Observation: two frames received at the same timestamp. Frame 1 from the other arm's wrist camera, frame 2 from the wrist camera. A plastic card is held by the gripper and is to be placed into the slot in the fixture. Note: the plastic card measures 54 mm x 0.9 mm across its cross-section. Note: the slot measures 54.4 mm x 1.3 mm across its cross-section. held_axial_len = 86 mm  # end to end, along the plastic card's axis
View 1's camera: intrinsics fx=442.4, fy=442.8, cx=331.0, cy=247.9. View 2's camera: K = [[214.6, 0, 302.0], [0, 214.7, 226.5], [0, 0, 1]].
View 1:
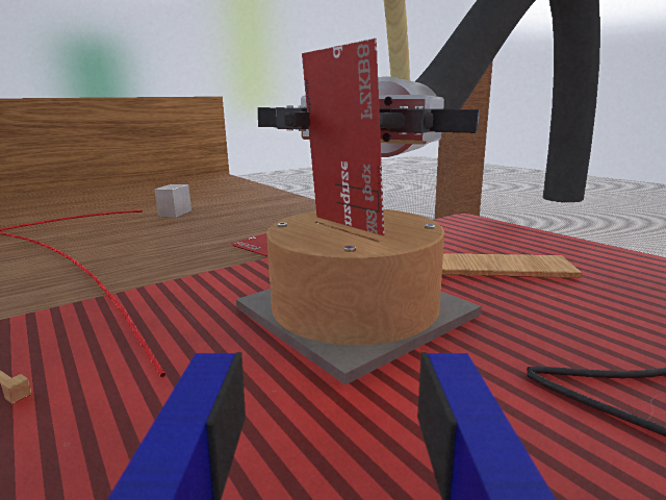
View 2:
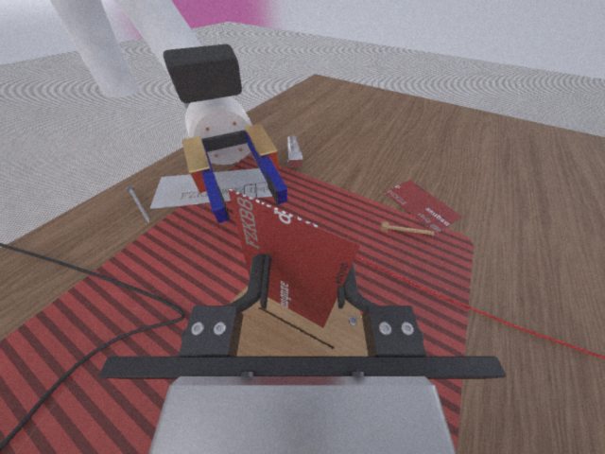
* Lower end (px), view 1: (347, 225)
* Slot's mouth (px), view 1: (345, 231)
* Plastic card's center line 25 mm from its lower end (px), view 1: (344, 178)
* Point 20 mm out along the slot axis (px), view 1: (345, 195)
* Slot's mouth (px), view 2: (294, 326)
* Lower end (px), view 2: (286, 306)
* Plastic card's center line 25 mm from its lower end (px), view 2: (286, 289)
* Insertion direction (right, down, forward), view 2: [-0.02, 0.63, 0.78]
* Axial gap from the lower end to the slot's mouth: 6.3 mm
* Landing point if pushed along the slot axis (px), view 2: (286, 310)
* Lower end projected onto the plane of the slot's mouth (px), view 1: (347, 237)
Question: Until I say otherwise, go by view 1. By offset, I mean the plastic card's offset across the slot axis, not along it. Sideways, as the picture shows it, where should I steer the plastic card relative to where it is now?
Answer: Further left
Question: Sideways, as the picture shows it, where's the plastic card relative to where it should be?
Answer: Too far right
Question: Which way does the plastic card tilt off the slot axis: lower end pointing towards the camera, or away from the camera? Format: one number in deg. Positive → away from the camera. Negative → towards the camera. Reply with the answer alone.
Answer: 1
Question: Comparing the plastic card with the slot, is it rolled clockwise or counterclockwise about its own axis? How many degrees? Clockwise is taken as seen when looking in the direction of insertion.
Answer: 1 degree clockwise
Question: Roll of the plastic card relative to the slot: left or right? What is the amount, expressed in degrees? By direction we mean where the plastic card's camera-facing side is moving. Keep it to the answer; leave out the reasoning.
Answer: 1 degree left
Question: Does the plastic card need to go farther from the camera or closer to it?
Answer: Farther from the camera, by 11.8 mm.
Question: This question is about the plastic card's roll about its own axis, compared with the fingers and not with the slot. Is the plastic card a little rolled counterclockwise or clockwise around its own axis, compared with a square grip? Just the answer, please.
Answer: Clockwise
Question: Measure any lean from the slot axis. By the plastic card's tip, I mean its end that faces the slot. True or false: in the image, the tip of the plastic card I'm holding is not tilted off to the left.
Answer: True
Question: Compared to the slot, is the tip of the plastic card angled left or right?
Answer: Right.
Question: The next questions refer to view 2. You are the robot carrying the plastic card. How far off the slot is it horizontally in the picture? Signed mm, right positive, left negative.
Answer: -4.6 mm
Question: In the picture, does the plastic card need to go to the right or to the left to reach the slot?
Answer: It needs to go to the right.
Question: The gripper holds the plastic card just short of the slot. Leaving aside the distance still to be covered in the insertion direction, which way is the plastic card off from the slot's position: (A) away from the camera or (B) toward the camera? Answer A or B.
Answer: A
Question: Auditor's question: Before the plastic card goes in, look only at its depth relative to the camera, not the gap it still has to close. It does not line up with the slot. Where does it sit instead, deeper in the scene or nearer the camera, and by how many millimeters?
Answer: Deeper in the scene, 11.0 mm
